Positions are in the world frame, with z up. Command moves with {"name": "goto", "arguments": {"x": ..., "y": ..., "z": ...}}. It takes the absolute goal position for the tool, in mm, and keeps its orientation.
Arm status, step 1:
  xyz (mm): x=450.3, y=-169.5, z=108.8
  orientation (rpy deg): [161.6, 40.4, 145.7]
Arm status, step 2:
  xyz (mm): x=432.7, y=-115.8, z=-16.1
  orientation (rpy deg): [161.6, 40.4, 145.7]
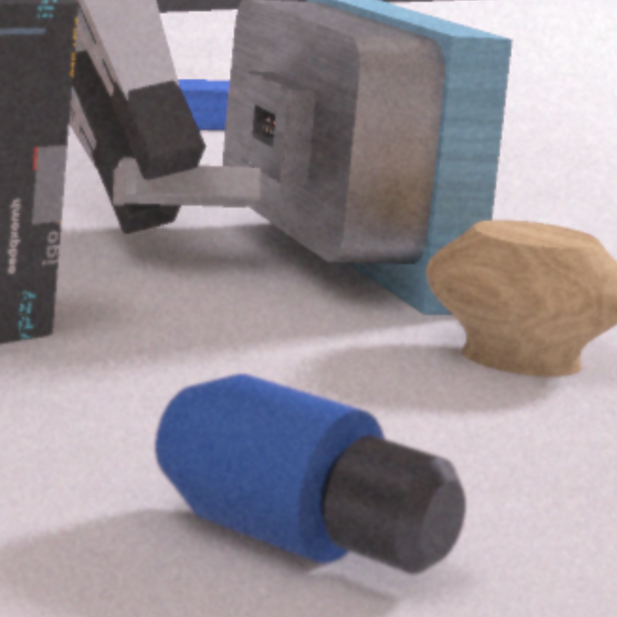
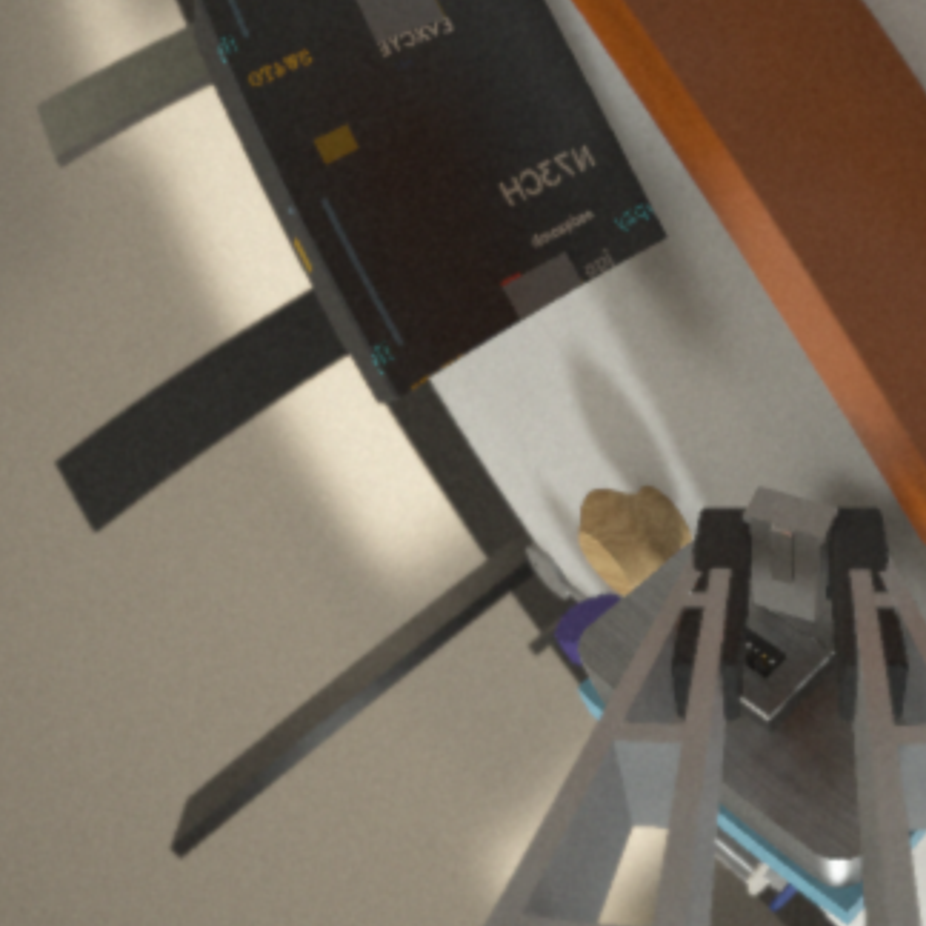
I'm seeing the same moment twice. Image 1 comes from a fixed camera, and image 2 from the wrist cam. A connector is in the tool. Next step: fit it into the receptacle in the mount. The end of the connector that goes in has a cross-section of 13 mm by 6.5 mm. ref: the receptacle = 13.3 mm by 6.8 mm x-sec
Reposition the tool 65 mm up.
{"name": "goto", "arguments": {"x": 432.7, "y": -115.8, "z": 48.9}}
